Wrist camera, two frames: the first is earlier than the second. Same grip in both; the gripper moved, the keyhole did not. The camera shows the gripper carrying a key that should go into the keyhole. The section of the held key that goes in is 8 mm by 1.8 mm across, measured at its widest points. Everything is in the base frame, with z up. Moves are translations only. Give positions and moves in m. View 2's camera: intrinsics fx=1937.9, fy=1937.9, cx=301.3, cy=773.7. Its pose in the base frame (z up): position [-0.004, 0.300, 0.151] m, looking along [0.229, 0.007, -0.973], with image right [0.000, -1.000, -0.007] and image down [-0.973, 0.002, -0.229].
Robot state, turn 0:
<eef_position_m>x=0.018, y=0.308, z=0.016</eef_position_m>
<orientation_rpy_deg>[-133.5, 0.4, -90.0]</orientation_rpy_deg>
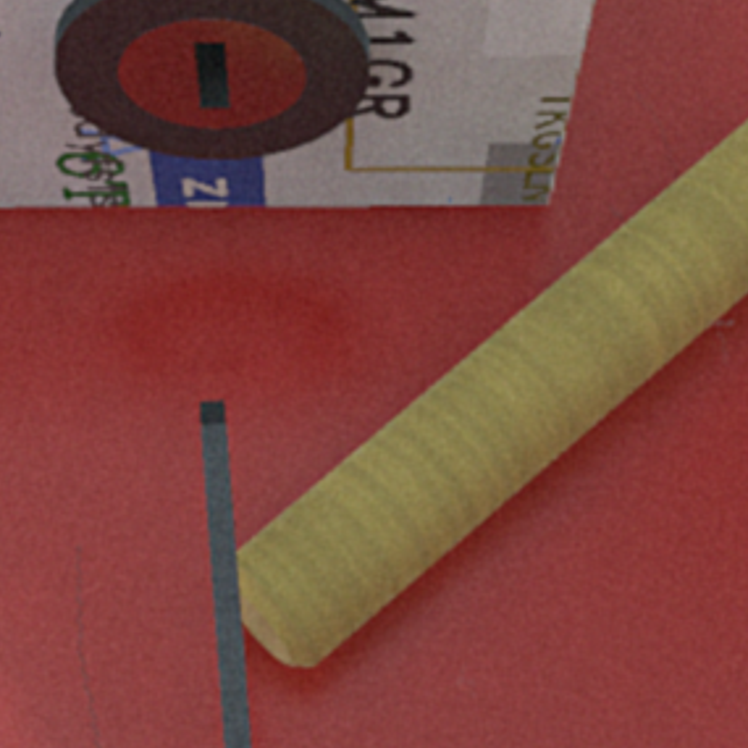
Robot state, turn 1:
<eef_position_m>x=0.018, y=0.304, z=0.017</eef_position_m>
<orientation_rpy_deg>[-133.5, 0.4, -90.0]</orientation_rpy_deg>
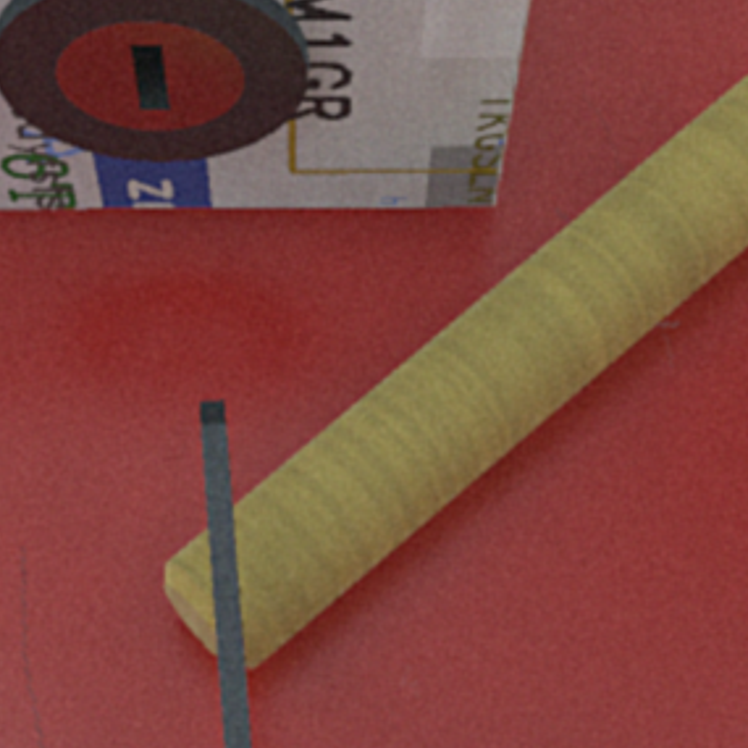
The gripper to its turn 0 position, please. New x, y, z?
x=0.018, y=0.308, z=0.016
